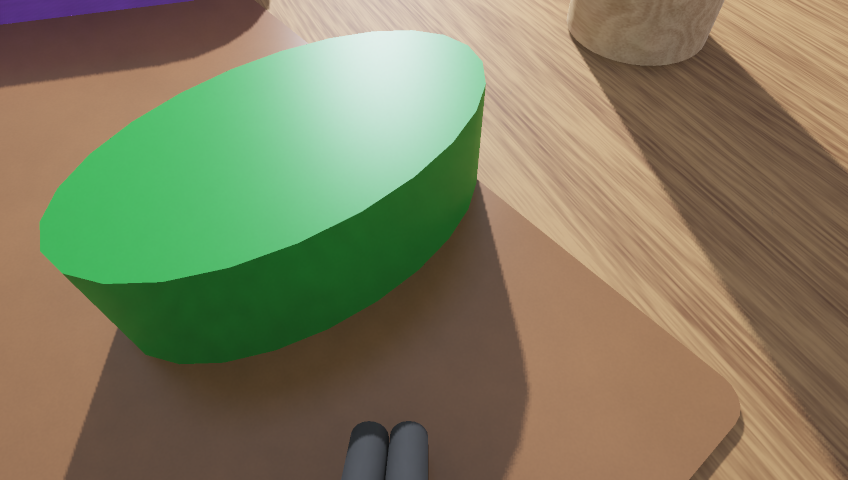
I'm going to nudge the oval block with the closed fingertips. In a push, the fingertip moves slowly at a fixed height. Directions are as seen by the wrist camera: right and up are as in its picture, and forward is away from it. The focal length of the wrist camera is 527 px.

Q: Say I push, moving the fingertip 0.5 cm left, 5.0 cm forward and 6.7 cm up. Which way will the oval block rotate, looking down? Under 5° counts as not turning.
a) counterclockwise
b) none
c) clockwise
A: a
